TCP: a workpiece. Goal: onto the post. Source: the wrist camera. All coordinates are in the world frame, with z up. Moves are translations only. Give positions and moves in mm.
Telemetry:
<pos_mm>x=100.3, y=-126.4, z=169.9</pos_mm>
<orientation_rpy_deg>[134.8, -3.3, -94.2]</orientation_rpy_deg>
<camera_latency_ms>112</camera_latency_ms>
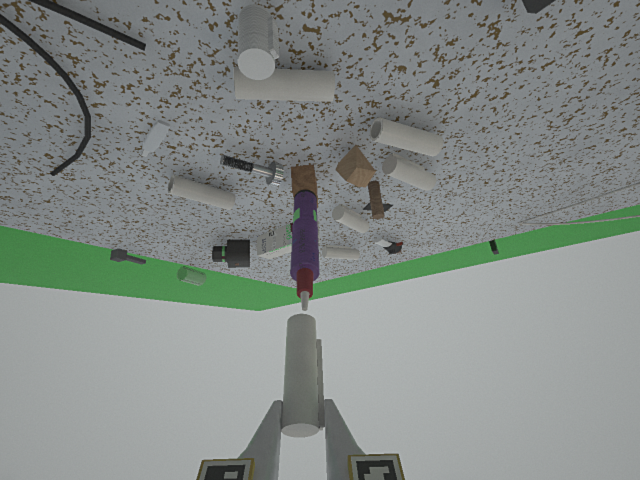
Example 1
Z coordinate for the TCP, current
169.9
